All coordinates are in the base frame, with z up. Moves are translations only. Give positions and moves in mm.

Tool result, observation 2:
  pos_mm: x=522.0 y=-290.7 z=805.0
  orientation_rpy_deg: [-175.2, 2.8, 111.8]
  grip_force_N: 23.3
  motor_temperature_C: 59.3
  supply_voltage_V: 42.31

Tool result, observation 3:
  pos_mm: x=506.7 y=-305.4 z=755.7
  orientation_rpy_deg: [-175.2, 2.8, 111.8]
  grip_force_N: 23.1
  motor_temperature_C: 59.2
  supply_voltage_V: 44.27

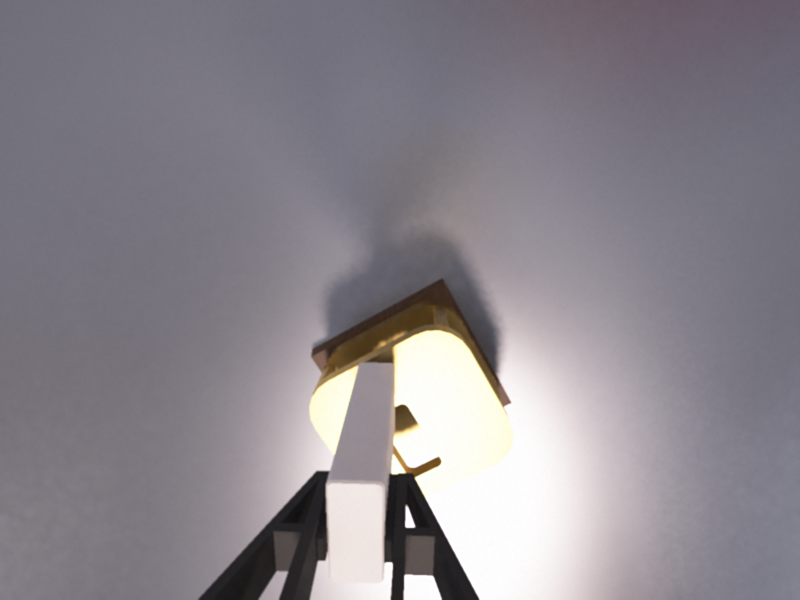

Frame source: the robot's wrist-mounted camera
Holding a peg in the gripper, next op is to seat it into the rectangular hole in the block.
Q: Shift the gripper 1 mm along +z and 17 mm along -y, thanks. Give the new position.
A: x=506.7 y=-322.4 z=756.7

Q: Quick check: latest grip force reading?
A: 23.1 N
